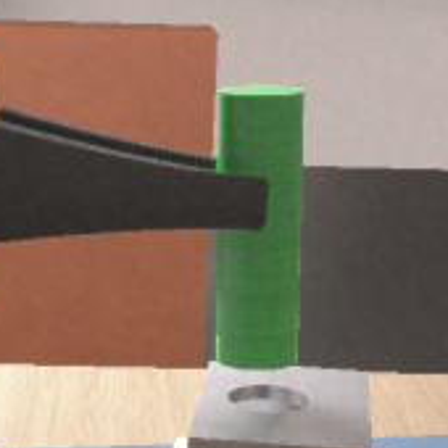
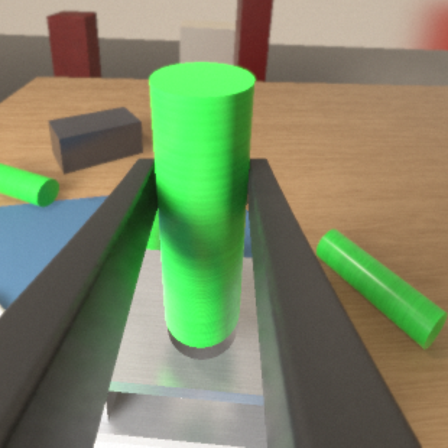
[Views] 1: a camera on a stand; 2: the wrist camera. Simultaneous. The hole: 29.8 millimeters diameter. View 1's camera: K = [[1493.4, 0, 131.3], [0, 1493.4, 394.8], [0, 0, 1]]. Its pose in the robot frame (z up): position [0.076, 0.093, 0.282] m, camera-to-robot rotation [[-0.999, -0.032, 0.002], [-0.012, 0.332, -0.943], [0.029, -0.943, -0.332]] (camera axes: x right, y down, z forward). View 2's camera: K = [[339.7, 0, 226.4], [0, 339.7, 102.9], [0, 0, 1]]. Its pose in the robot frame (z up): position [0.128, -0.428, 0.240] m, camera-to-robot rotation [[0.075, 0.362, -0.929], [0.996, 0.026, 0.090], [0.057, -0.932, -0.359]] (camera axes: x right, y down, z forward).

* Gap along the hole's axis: 14.7 mm
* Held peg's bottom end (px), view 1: (257, 359)
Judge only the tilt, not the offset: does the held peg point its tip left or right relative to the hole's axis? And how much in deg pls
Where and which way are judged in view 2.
Right, 2°
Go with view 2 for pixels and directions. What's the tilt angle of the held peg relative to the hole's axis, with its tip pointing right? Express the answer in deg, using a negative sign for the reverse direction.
+2
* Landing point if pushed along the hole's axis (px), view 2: (201, 333)
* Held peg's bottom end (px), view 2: (202, 308)
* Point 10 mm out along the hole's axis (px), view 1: (269, 372)
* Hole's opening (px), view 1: (267, 398)
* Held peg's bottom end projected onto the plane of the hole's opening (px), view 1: (254, 397)
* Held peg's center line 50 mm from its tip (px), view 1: (259, 223)
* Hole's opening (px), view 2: (203, 322)
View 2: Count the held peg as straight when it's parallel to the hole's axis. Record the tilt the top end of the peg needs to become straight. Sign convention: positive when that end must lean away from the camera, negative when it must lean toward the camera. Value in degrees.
2°
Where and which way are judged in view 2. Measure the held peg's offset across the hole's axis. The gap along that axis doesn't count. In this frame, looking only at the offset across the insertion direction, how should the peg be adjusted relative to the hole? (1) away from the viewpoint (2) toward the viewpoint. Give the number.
1
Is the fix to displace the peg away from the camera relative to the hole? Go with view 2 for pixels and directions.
Yes
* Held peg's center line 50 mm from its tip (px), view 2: (202, 207)
